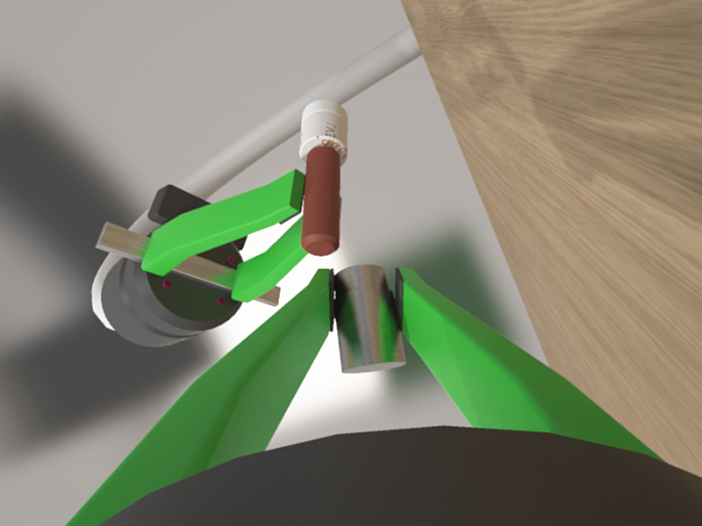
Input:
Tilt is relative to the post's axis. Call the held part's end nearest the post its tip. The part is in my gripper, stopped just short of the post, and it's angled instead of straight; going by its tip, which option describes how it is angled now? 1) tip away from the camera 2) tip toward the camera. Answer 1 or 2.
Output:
2
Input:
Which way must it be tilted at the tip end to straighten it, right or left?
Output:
right
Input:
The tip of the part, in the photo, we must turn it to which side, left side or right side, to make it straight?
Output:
right
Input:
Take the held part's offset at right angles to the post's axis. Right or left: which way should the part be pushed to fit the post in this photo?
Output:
It should be pushed to the left.
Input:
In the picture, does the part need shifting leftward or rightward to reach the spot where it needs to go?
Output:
It needs shifting leftward.
